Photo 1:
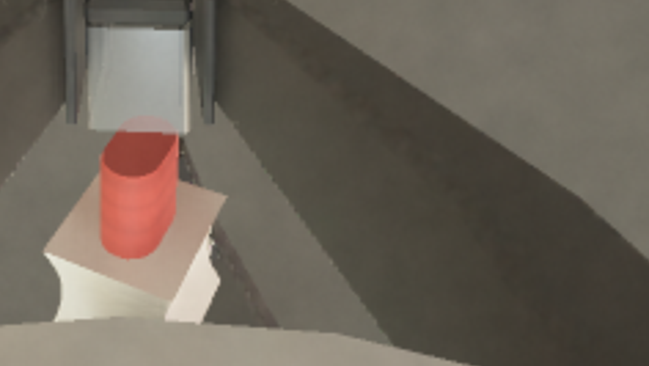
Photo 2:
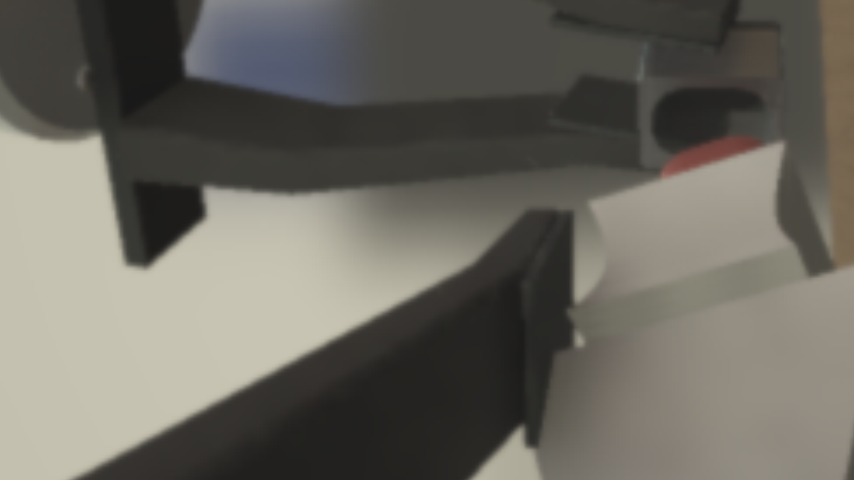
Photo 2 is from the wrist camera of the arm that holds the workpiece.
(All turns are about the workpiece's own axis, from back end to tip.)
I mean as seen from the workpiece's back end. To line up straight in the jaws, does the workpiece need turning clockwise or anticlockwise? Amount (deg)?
clockwise, 20.1 degrees

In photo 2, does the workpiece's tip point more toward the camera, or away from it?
away
